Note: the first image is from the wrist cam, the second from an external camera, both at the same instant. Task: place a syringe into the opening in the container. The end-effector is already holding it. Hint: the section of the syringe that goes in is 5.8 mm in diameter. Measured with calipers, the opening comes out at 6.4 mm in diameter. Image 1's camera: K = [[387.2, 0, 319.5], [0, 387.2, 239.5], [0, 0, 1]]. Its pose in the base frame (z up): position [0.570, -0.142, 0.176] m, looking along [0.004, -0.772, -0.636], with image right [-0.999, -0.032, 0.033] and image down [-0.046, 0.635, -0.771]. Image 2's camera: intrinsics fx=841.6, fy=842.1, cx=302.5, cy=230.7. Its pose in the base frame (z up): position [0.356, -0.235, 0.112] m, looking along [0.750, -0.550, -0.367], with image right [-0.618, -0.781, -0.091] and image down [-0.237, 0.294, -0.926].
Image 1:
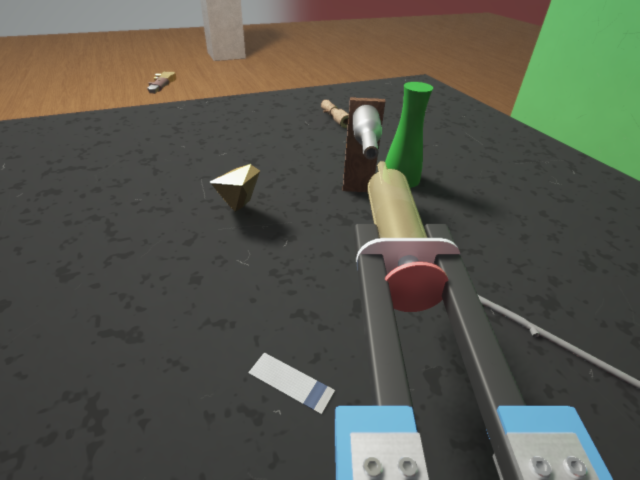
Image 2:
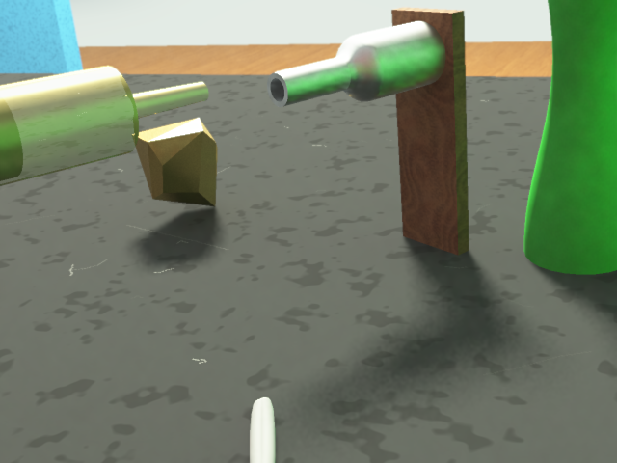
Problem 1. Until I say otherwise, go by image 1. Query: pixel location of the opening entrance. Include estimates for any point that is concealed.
x=371, y=152

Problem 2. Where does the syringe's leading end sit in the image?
x=381, y=165

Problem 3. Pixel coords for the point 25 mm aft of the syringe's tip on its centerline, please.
x=387, y=187

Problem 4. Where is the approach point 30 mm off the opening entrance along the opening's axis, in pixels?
x=374, y=177

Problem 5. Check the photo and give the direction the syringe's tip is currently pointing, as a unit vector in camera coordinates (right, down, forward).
[0.00, -0.62, 0.79]

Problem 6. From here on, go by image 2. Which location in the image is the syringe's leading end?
x=203, y=91

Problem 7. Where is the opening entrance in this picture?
x=277, y=90

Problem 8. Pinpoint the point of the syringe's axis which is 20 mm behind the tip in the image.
x=132, y=106

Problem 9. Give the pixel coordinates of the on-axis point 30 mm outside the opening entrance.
x=182, y=114

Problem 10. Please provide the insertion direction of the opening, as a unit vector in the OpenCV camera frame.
[0.78, -0.29, 0.55]

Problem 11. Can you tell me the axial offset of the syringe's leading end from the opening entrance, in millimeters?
25

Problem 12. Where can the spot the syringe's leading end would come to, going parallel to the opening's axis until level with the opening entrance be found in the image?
x=283, y=72

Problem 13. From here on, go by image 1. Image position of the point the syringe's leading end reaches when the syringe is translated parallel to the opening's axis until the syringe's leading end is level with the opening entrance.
x=378, y=145

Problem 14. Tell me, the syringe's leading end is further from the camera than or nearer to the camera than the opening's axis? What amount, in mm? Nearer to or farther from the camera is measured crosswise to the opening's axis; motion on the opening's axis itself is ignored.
4 mm nearer

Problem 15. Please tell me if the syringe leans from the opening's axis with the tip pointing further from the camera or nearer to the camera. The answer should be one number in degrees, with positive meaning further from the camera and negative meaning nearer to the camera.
0.8

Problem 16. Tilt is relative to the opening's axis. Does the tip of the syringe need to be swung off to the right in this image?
Yes.

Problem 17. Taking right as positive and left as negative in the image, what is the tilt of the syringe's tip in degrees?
-2.1°

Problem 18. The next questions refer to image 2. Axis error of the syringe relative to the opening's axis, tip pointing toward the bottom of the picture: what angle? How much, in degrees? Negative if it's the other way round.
0.9

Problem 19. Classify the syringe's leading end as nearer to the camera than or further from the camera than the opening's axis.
nearer

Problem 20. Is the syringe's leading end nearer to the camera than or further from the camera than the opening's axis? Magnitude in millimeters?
5 mm nearer
